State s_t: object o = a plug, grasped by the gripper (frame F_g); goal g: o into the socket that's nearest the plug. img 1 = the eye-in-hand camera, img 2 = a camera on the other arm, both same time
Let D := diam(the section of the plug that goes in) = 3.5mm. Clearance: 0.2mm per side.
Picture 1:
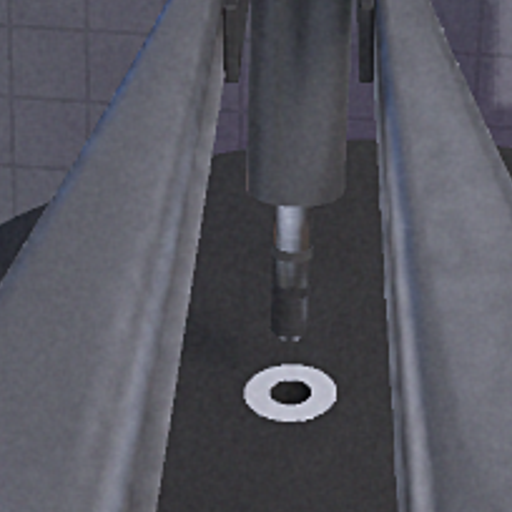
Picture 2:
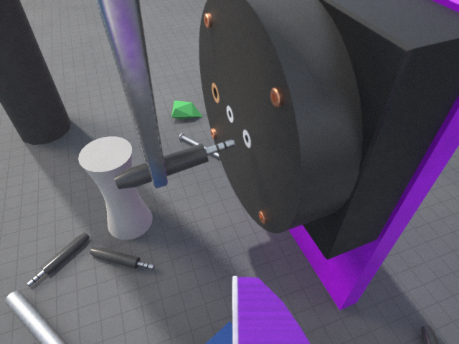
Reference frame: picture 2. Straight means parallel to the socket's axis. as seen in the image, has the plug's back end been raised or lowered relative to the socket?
it's been lowered.

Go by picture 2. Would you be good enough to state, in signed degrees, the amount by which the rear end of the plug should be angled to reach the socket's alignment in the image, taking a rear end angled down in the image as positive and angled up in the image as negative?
-4°

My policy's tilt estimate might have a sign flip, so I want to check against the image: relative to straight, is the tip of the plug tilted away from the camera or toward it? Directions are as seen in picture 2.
The tip is tilted toward the camera.

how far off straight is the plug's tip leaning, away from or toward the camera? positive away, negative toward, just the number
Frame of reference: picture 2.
-6°
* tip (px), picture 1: [289, 334]
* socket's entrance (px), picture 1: [290, 392]
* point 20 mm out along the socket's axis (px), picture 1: [288, 197]
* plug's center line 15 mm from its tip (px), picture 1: [295, 177]
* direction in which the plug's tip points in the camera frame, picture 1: [-0.04, 0.98, 0.19]
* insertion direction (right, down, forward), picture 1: [0.00, 0.95, 0.30]
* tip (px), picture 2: [234, 142]
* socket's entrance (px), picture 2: [246, 138]
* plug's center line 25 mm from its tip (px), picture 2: [181, 160]
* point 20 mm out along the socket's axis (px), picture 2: [205, 150]
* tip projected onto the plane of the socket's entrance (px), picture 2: [246, 138]
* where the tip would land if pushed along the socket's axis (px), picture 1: [290, 393]

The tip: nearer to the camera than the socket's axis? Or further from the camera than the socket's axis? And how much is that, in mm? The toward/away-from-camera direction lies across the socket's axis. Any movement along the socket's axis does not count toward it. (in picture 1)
nearer, 0.1 mm

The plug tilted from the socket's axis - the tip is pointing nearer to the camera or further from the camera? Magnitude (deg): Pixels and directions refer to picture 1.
nearer, 7°

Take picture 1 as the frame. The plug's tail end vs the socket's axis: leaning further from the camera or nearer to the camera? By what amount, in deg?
further, 7°
